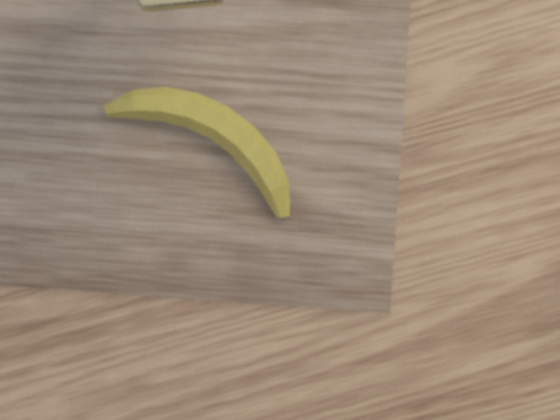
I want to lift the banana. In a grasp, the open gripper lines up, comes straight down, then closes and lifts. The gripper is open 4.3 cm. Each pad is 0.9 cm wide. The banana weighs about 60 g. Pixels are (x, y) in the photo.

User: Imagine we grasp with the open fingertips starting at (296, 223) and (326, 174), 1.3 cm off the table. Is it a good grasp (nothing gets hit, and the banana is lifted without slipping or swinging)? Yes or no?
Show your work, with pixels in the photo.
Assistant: Way in: clear.
Between the pads: nothing. They close 1.0 cm to the side of it.
Answer: No
